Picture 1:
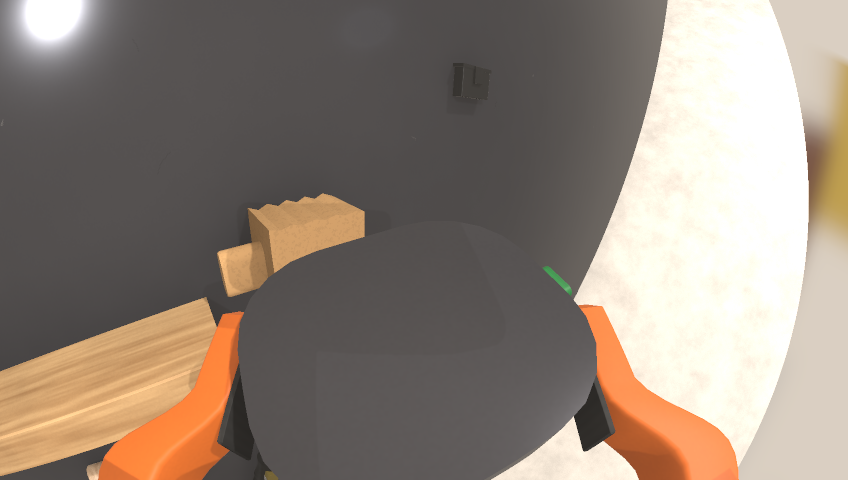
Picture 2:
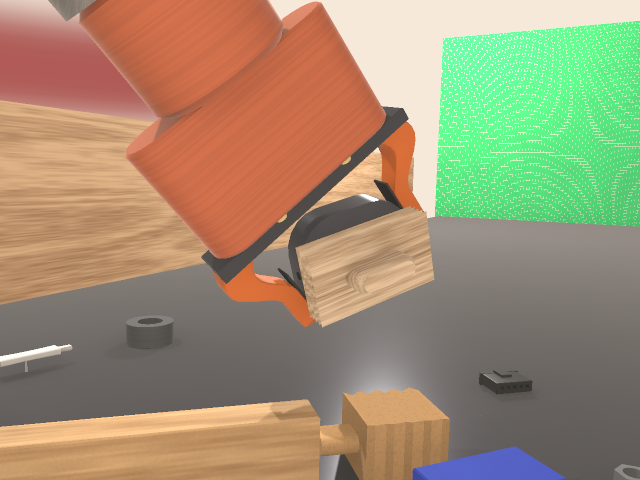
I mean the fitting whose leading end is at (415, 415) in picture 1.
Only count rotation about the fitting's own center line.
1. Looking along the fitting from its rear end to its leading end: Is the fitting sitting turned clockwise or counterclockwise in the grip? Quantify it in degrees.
Counterclockwise, 25°
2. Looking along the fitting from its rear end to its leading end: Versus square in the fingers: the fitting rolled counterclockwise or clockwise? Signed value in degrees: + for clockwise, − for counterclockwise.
-25
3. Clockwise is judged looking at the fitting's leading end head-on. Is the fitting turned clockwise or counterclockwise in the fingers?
Clockwise
